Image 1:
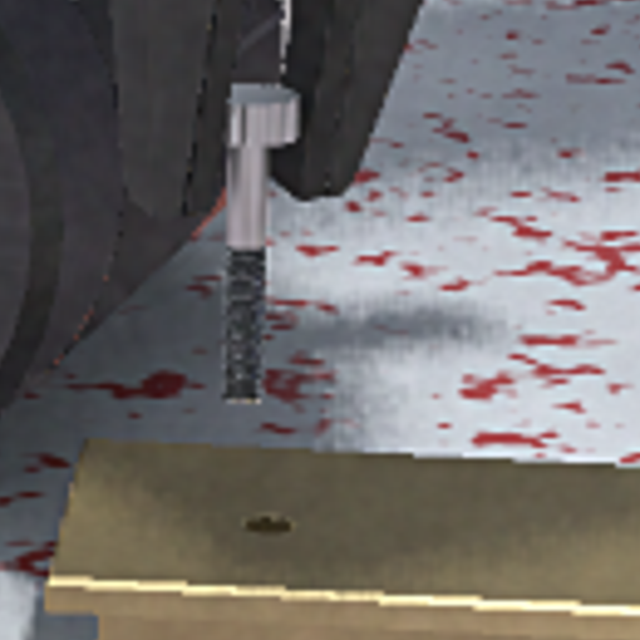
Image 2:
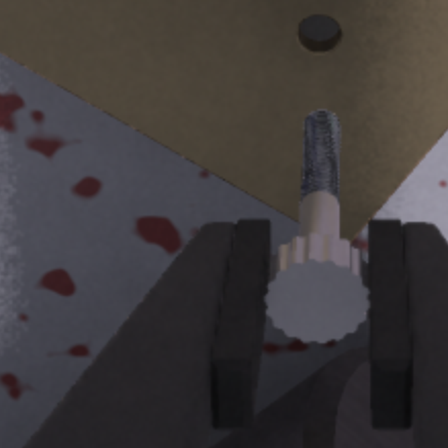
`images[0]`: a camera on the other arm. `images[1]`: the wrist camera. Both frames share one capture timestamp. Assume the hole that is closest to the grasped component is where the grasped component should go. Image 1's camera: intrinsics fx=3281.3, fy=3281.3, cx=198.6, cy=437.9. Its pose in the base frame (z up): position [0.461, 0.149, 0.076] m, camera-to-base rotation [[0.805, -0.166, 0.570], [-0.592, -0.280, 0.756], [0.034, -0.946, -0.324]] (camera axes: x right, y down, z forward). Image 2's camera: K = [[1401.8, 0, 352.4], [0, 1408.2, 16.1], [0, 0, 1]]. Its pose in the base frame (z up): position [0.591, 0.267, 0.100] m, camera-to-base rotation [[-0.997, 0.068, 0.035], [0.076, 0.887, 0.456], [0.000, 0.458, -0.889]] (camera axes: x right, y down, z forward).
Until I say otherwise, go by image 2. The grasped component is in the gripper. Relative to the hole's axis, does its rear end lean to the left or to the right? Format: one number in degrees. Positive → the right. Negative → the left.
0
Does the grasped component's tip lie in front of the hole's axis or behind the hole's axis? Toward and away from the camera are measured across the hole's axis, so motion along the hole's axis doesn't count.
behind
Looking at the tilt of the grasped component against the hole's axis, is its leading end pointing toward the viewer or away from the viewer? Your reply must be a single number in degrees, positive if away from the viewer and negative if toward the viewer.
-1
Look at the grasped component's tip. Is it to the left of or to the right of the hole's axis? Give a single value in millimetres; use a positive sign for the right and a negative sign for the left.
0.6
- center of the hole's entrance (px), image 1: (268, 524)
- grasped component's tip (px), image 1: (241, 398)
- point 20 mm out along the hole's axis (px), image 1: (280, 256)
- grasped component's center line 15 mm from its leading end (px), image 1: (247, 195)
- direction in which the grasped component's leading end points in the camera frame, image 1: [-0.02, 0.95, 0.31]
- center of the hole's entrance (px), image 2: (319, 35)
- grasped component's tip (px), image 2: (322, 123)
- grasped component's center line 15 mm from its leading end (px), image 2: (319, 236)
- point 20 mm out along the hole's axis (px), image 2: (313, 164)
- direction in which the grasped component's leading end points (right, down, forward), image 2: [0.00, -0.47, 0.88]
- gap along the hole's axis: 8.6 mm
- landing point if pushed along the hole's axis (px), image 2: (324, 71)
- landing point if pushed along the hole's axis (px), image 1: (237, 509)
